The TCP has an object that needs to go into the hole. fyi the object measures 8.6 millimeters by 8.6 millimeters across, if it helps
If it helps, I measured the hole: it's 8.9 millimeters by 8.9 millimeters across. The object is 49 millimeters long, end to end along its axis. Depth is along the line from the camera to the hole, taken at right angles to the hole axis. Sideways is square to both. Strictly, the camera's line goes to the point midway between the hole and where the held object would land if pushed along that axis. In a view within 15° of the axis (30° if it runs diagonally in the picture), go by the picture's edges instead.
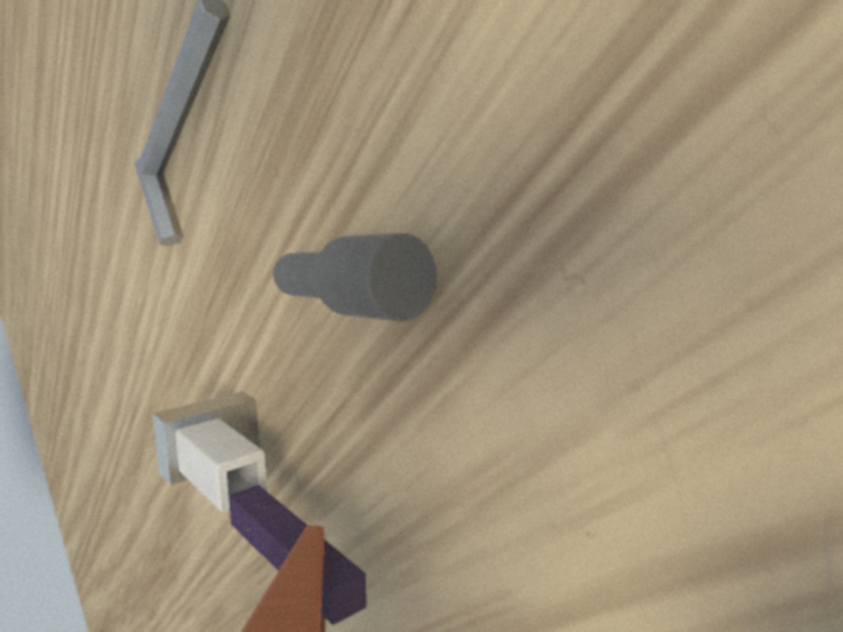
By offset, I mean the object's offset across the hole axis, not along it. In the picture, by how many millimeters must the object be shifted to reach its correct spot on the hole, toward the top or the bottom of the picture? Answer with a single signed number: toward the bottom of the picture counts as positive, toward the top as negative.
-4 mm

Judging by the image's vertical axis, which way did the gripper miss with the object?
Down

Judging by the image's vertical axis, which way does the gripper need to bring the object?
Up
